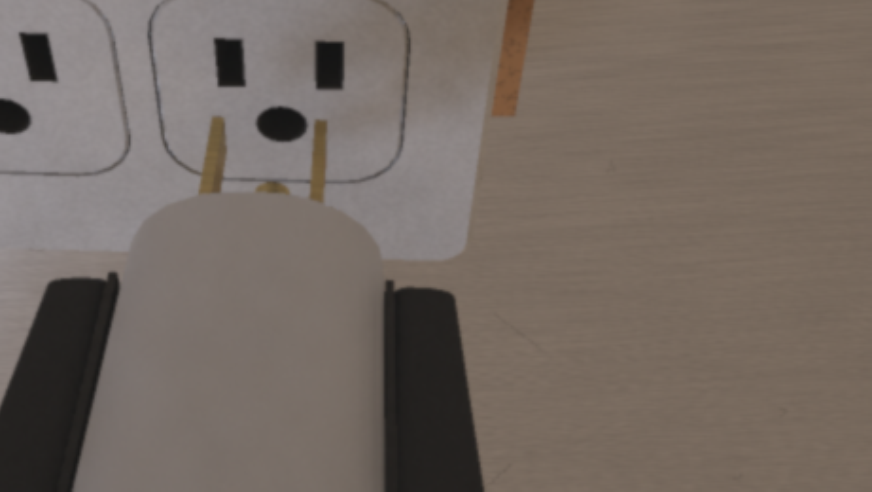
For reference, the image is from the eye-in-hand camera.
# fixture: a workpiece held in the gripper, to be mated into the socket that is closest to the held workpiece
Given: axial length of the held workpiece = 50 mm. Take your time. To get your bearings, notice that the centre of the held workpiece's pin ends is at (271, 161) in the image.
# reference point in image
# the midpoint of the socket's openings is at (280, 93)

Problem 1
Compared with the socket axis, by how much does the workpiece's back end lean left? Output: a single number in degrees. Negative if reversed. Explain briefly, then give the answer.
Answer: Tip at (271, 161)
30 mm back along its center line: (247, 381)
If it were straight, that would be at (247, 381)
The difference has a component of 0.0 px right
At about 9.56 px/mm, that's 0.0 / 9.56 = 0.0 mm
Its back end leans asin(0.0 / 30) = 0° that way
Answer: 0
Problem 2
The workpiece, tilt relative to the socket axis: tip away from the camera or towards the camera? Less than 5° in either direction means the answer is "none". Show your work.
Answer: Tip at (271, 161)
30 mm back along its center line: (247, 381)
If it were straight, that would be at (247, 381)
The difference has a component of 0.0 px away from the camera
At about 5.13 px/mm, that's 0.0 / 5.13 = 0.0 mm
Its back end leans asin(0.0 / 30) = 0° that way
Answer: none
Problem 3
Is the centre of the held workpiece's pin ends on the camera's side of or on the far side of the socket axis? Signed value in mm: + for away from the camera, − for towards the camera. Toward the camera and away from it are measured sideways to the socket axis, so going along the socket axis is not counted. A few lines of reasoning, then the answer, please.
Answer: Tip at (271, 161), socket at (280, 93)
Gap along the axis ≈ 6.4 mm
Pushed straight in, it lands at (275, 124)
Its miss has a component of 31.4 px away from the camera
Scale that way ≈ 5.31 px/mm
Offset = 31.4 / 5.31 = 5.9 mm
Answer: 5.9
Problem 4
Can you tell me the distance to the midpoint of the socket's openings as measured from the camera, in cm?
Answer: 13.2 cm
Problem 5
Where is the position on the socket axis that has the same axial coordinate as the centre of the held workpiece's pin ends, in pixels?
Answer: (276, 129)
